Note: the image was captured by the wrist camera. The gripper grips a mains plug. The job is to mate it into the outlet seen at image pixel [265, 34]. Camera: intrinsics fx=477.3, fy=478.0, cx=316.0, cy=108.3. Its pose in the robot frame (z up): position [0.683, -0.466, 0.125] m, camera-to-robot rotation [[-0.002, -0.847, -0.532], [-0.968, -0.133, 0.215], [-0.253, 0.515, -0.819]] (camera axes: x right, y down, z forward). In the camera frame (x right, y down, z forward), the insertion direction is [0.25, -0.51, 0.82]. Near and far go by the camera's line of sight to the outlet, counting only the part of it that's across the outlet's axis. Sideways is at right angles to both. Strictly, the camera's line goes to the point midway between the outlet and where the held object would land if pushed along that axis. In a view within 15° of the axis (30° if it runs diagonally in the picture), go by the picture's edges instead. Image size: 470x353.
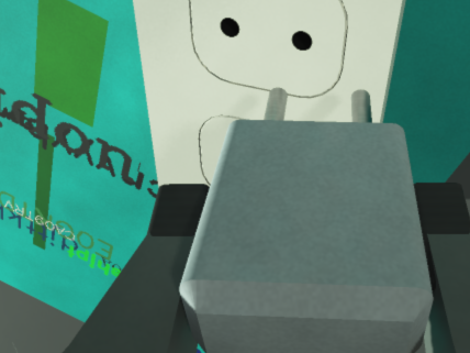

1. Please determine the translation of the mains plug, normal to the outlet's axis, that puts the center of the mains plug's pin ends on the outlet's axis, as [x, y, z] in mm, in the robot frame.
[8.6, 16.8, 0.0]
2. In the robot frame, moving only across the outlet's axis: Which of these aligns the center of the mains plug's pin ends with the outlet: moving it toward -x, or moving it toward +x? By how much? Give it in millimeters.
8.6 mm +x
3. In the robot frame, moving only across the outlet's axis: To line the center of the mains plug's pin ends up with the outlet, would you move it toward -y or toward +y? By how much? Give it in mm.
16.8 mm +y
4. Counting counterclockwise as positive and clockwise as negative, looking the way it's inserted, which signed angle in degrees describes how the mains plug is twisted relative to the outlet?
4°
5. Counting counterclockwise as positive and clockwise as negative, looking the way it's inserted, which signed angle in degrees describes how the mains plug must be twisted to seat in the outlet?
-4°
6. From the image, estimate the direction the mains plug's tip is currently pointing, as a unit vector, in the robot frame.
[0.07, 0.21, -0.97]
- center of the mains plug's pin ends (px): (319, 95)
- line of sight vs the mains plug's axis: 35 degrees
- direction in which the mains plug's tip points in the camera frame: [0.04, -0.59, 0.81]
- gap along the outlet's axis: 11.4 mm
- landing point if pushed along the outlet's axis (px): (330, 72)
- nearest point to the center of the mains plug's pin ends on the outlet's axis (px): (248, 53)
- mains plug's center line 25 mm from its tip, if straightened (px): (286, 160)
